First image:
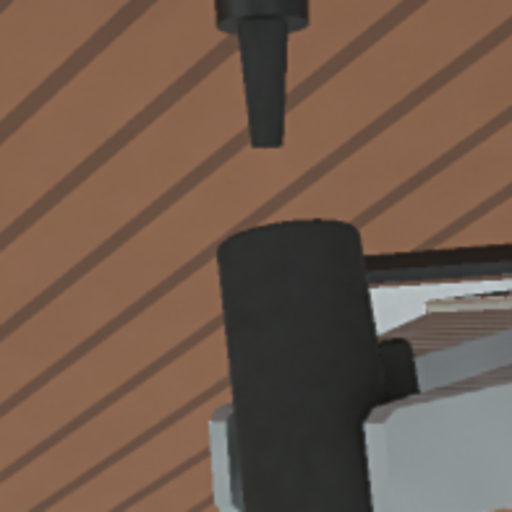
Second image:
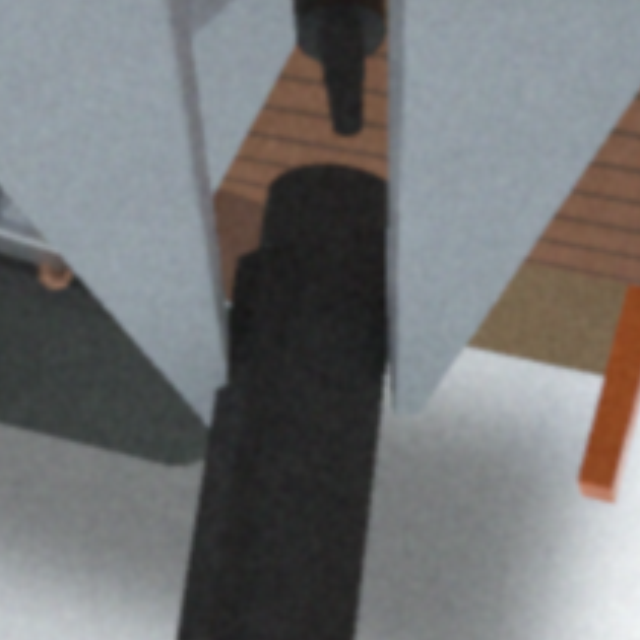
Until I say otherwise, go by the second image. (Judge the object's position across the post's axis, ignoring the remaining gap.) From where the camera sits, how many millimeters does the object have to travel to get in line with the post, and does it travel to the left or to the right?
1 mm, to the right
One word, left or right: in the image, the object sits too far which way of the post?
left
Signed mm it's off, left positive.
1 mm
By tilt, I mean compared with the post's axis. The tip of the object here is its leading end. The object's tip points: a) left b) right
b
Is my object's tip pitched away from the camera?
No.
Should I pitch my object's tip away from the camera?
Yes.
